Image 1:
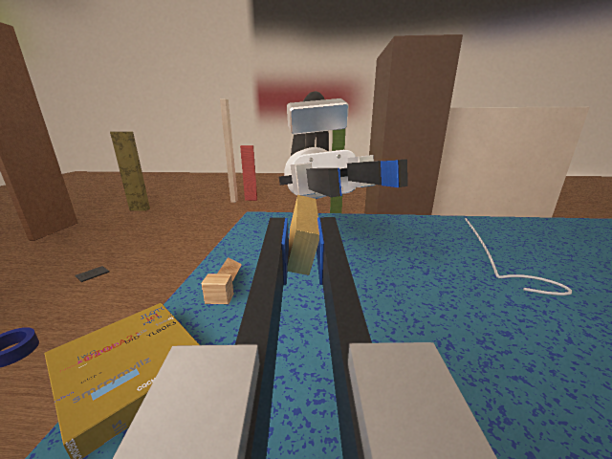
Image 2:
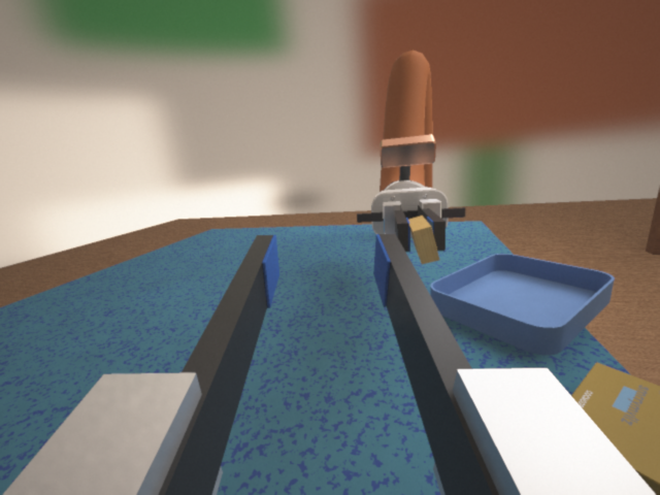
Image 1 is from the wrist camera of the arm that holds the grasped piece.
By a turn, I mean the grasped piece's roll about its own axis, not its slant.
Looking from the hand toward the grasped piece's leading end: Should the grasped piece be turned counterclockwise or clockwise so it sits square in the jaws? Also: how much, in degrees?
13° counterclockwise
